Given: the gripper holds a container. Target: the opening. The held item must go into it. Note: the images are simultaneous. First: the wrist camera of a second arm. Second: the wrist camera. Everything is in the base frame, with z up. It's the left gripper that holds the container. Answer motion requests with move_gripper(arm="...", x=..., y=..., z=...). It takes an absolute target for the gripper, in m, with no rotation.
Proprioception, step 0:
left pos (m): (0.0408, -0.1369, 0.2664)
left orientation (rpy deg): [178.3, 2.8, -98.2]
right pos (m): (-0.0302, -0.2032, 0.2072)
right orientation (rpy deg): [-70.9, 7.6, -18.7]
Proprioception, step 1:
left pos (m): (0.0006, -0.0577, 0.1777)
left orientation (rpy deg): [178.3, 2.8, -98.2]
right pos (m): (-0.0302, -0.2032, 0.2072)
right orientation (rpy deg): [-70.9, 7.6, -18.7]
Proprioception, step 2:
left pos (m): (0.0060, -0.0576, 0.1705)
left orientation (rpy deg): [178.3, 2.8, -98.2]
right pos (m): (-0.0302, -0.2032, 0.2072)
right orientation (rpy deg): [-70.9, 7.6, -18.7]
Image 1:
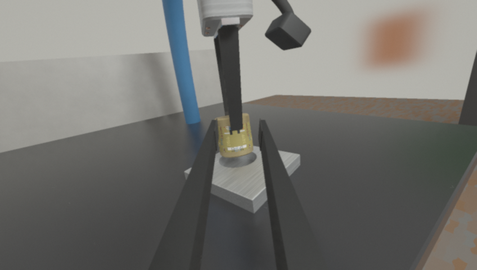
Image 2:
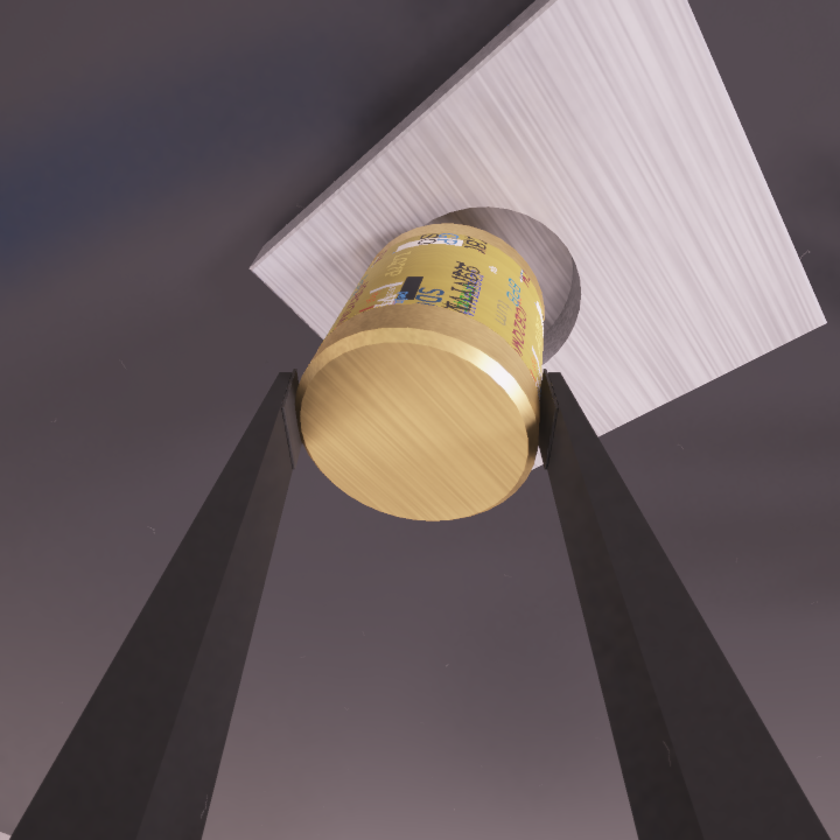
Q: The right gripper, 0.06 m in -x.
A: move_gripper(arm="right", x=-0.0902, y=-0.2032, z=0.2072)
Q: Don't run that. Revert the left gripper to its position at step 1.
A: move_gripper(arm="left", x=0.0006, y=-0.0577, z=0.1777)
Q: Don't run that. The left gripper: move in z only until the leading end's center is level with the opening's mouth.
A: move_gripper(arm="left", x=0.0060, y=-0.0576, z=0.1646)
